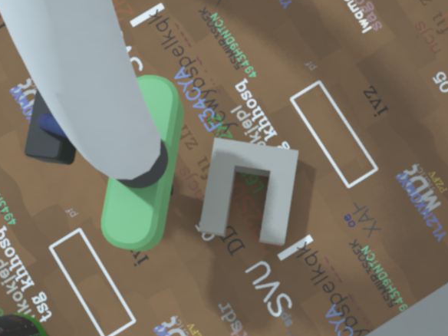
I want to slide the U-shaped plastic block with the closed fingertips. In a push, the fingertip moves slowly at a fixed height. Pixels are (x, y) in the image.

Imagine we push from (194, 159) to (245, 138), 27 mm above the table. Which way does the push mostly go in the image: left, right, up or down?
right

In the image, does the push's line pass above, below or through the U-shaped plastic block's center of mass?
Above it

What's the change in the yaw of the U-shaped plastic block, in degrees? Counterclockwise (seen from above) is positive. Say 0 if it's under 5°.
-25
